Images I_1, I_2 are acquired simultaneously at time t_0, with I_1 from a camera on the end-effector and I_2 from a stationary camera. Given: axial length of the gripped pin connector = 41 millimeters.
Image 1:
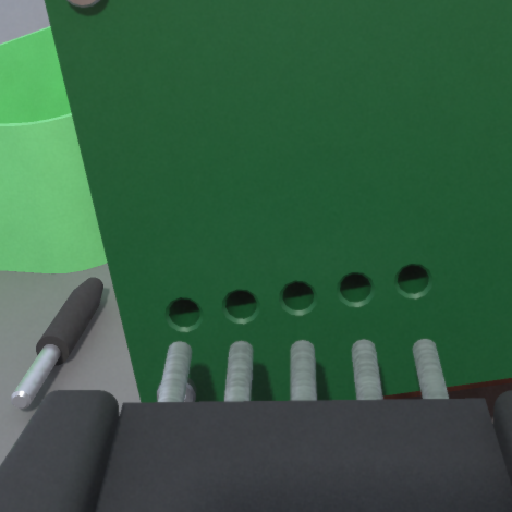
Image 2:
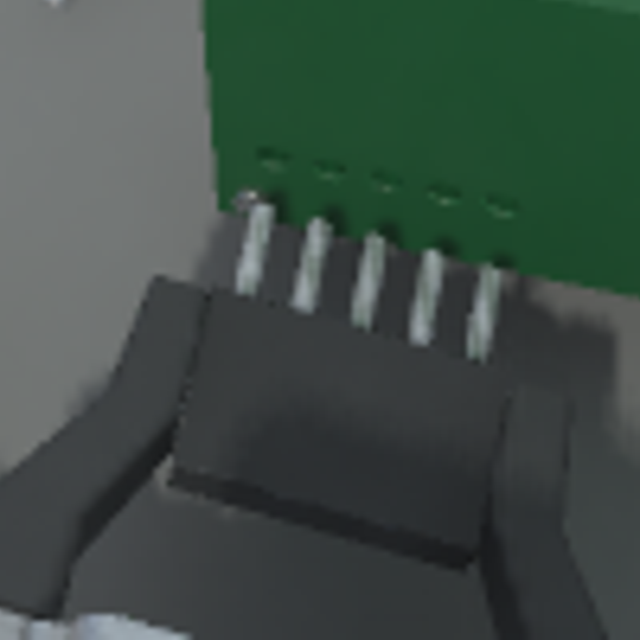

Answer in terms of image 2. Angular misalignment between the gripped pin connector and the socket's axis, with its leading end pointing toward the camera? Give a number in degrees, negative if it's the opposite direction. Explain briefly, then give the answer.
Leading end at (377, 240)
30 mm back along its center line: (335, 441)
If it were straight, that would be at (334, 431)
The difference has a component of 11.0 px away from the camera
At about 3.56 px/mm, that's 11.0 / 3.56 = 3.1 mm
Its rear end leans asin(3.1 / 30) = 6° that way, so its leading end points toward the camera
=> 6
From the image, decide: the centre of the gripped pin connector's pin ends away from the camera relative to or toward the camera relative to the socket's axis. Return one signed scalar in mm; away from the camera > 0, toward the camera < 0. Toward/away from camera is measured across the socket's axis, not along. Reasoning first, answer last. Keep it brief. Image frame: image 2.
Image 2: leading end at (377, 240), socket at (387, 181)
Image 1: leading end at (302, 350), socket at (298, 298)
Let g be the gap along the axis, d the offset away from image 2's camera, and s the offset to the right in image 2
s ≈ 0.5 mm
In image 2 it looks 8.1 mm out along the axis: 0.86 g + 0.52 d = 8.1
In image 1 it looks 6.6 mm out along the axis: 0.47 g + 0.88 d - 0.04 s = 6.6
Solving: g = 7.2 mm, d = 3.7 mm
=> 3.7
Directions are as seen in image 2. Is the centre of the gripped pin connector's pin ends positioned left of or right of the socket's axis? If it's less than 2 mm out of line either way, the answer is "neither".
neither
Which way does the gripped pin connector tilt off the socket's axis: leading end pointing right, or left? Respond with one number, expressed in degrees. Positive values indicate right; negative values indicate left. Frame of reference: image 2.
-1
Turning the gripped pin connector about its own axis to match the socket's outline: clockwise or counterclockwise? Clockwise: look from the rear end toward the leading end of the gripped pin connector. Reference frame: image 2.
counterclockwise
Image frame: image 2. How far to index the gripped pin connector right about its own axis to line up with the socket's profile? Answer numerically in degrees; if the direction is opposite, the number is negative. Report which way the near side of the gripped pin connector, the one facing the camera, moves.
-9
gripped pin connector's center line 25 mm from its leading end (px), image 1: (306, 498)
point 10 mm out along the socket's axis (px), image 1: (297, 335)
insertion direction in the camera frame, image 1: [0.00, -0.26, 0.96]
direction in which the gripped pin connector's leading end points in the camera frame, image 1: [-0.02, -0.36, 0.93]
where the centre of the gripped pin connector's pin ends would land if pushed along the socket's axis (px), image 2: (387, 196)
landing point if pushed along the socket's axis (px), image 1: (302, 322)
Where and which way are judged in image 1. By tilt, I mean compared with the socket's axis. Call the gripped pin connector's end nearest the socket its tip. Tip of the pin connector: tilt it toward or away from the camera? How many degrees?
Away, 6°
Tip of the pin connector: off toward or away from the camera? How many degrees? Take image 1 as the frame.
Toward, 6°
